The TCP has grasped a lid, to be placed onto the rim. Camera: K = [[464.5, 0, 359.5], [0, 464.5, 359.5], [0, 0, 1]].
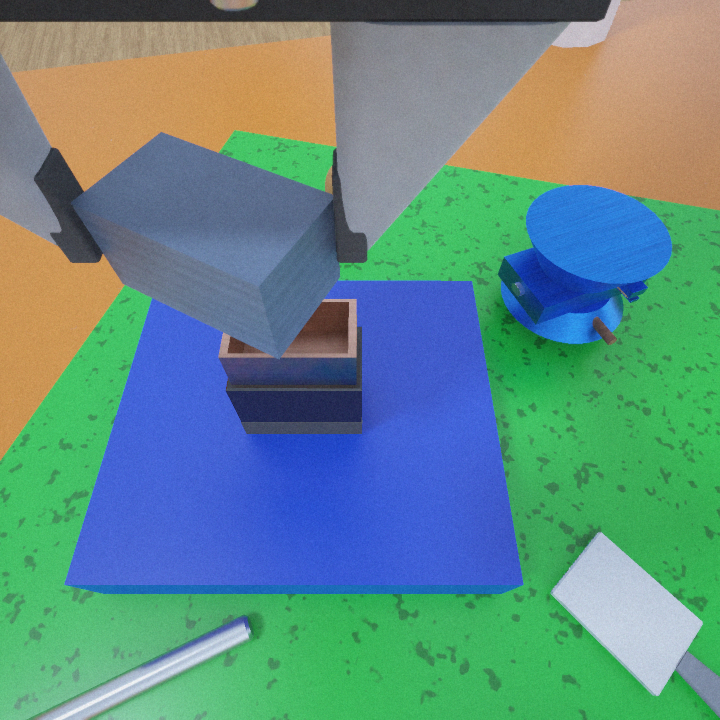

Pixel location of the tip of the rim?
(290, 326)
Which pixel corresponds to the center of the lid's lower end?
(232, 281)
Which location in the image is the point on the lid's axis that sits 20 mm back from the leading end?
(208, 212)
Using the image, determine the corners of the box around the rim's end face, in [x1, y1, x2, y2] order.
[218, 298, 356, 357]
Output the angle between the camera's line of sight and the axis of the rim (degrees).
37°
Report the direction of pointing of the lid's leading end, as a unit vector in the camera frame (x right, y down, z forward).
[0.00, 0.52, 0.85]
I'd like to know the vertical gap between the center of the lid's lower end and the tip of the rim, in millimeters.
26.8 mm
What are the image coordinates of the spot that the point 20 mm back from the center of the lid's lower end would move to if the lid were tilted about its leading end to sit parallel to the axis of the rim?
(208, 211)
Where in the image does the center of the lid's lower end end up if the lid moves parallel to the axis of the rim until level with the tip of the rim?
(254, 346)
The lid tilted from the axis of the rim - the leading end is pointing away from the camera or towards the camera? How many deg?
away, 1°
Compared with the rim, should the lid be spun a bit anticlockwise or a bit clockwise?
anticlockwise
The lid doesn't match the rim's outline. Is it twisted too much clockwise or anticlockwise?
clockwise
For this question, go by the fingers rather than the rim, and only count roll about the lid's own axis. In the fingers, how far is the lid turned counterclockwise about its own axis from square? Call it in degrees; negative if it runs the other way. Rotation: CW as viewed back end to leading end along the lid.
-28
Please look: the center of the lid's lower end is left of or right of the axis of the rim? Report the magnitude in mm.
left, 11.0 mm
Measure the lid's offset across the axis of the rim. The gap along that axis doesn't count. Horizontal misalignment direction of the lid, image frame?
left
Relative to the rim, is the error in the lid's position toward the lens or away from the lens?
Toward the lens
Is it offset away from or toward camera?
Toward
